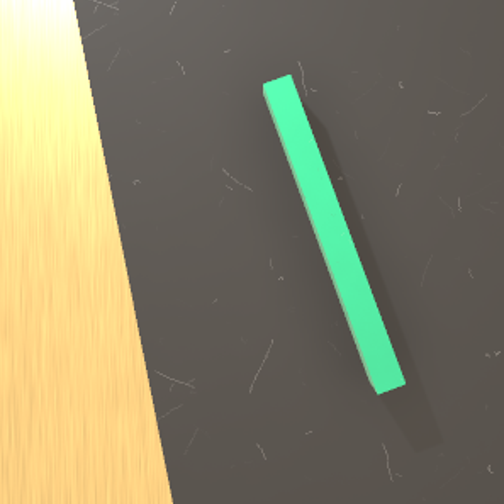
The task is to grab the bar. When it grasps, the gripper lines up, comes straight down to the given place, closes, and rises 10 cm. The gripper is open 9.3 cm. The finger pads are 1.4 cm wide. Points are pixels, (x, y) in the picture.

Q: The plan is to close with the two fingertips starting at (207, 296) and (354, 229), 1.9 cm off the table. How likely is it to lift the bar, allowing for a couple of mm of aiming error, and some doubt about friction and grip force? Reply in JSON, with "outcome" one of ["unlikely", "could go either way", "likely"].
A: {"outcome": "could go either way"}
